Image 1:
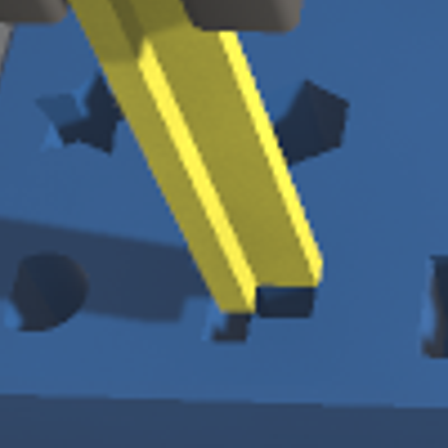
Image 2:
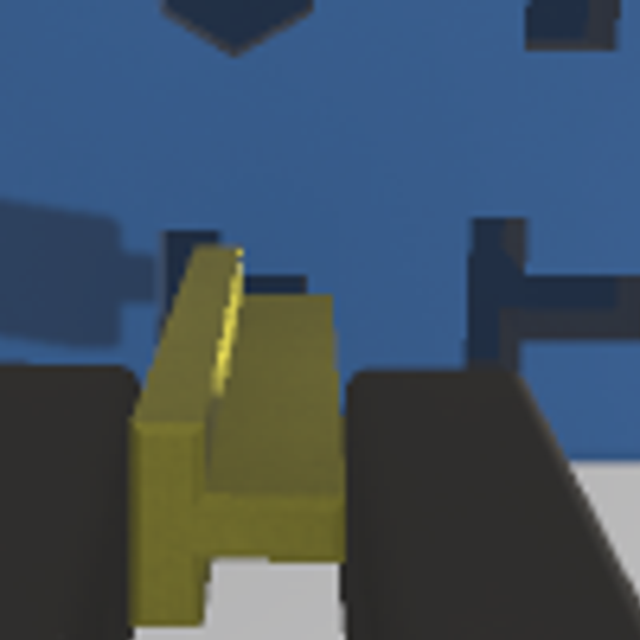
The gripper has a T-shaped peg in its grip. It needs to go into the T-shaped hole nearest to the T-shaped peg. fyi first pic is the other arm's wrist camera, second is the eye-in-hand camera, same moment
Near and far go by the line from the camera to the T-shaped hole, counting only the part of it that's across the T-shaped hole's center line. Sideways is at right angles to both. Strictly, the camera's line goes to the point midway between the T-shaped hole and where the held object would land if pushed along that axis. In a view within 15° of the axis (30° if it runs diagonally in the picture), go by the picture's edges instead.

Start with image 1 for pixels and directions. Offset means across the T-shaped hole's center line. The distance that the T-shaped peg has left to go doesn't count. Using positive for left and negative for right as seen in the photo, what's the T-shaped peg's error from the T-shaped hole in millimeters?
-3.1 mm

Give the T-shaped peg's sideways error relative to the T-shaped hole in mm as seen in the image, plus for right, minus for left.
+3.1 mm
